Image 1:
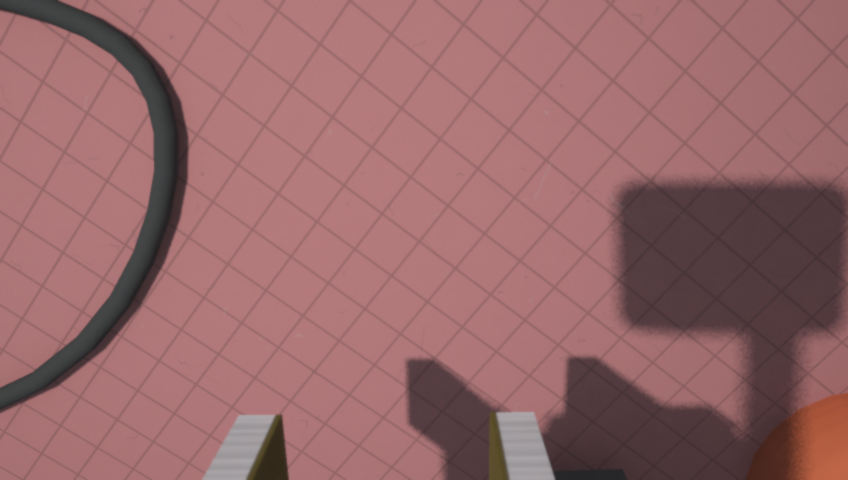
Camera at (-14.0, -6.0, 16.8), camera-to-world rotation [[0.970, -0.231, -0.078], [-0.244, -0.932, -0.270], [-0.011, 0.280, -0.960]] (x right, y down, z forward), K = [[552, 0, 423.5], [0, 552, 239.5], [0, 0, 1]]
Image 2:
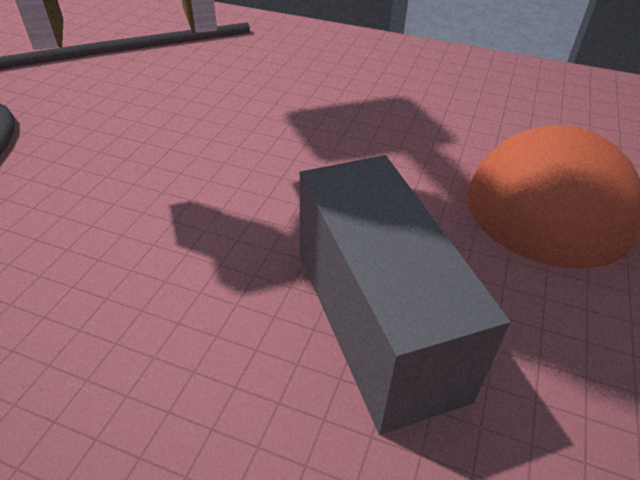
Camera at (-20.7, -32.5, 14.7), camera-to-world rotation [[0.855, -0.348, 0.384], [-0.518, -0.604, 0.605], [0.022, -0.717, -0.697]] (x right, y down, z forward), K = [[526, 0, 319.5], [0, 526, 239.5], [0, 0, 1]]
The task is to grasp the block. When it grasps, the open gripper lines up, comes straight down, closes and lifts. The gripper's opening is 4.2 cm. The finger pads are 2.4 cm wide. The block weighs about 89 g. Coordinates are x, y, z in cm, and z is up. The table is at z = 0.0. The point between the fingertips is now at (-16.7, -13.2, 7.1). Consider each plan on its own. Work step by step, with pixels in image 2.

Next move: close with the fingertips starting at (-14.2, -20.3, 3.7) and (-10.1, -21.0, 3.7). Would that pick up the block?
Open fingertips: (289, 190) and (400, 164)
Their height above the table: 3.7 cm
Way in: clear.
The fingers overlap it by 0.4 cm from their tips.
Width at the pads: 3.2 cm
Once gripped, the pads press on it head-on.
Weight: about 89 g
Center of mass: (382, 282), 3.2 cm horizontally from the middle of where it's gripped
The pads can hold that.
Answer: Yes.

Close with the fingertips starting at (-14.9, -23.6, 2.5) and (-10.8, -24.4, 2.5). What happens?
Open fingertips: (322, 287) and (443, 255)
Their height above the table: 2.5 cm
Way in: clear.
The fingers overlap it by 1.6 cm from their tips.
Width at the pads: 3.1 cm
Once gripped, the pads press on it head-on.
Weight: about 89 g
Center of mass: (382, 282), 0.1 cm horizontally from the middle of where it's gripped
The pads can hold that.
Answer: It's held firmly, and lifts cleanly.

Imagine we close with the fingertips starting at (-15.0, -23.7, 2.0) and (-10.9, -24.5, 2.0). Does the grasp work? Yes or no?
Open fingertips: (322, 299) and (441, 267)
Their height above the table: 2.0 cm
Way in: clear.
The fingers overlap it by 2.1 cm from their tips.
Width at the pads: 3.1 cm
Once gripped, the pads press on it head-on.
Weight: about 89 g
Center of mass: (382, 282), 0.1 cm horizontally from the middle of where it's gripped
The pads can hold that.
Answer: Yes

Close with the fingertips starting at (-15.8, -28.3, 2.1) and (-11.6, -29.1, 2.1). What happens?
Open fingertips: (389, 433) and (528, 383)
Their height above the table: 2.1 cm
Way in: clear.
The fingers overlap it by 2.1 cm from their tips.
Width at the pads: 3.1 cm
Once gripped, the pads press on it head-on.
Weight: about 89 g
Center of mass: (382, 282), 3.8 cm horizontally from the middle of where it's gripped
The pads can hold that.
Answer: It's held firmly, and lifts cleanly.
